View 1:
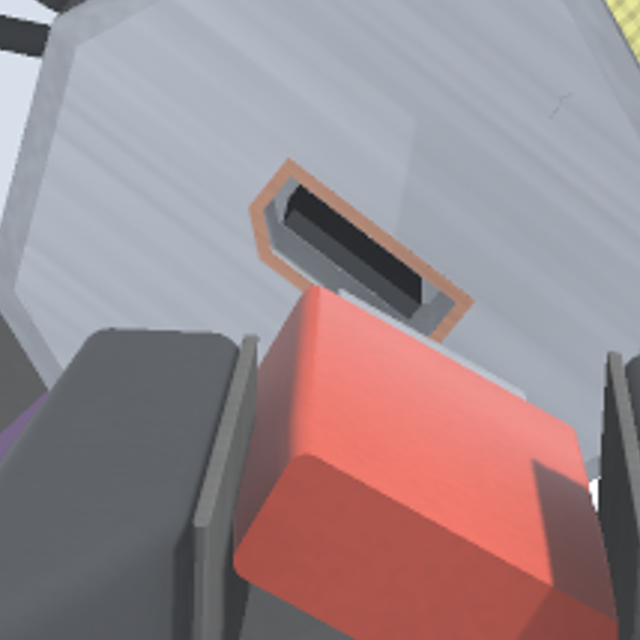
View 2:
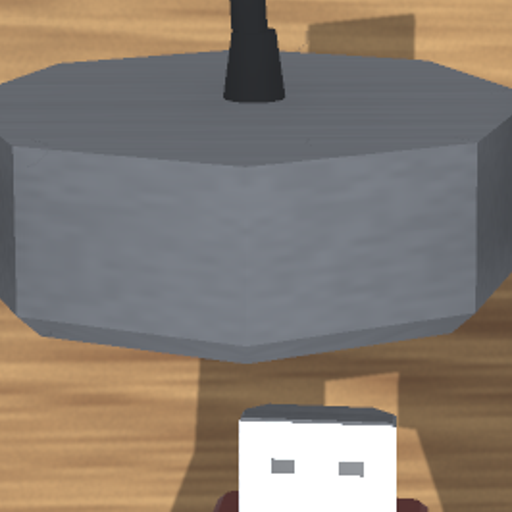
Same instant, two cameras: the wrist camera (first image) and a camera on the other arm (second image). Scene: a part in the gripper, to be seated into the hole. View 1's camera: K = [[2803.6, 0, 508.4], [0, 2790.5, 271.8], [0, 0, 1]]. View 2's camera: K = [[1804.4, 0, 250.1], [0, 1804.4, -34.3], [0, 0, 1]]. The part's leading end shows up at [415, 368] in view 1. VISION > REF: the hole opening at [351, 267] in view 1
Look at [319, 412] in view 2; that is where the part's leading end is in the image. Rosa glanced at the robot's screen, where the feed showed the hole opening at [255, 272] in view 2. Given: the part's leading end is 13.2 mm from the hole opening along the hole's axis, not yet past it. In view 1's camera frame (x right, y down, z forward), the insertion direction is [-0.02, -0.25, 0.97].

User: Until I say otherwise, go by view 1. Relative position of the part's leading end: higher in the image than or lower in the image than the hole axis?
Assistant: lower
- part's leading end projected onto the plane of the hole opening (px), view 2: [318, 271]

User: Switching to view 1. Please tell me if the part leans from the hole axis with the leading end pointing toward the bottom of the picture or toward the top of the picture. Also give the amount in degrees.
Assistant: down, 1.6°

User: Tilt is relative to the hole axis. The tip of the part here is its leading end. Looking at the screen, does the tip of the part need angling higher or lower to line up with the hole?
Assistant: Higher
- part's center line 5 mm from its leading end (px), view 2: [319, 466]
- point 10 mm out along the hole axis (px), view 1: [347, 304]
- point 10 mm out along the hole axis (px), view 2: [256, 379]
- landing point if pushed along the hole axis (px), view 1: [416, 315]
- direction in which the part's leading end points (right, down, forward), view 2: [-0.01, -1.00, -0.09]
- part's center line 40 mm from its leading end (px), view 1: [427, 563]

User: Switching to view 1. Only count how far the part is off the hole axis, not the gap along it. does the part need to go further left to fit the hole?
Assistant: yes

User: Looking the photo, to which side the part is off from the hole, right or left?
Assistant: Right

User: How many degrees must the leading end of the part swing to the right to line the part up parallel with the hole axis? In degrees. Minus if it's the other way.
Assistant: +1.4

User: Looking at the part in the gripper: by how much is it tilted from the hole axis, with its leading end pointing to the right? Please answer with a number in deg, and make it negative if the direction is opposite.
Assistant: -1.4

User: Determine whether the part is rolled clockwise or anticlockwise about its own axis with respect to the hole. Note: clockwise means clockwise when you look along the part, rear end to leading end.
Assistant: anticlockwise
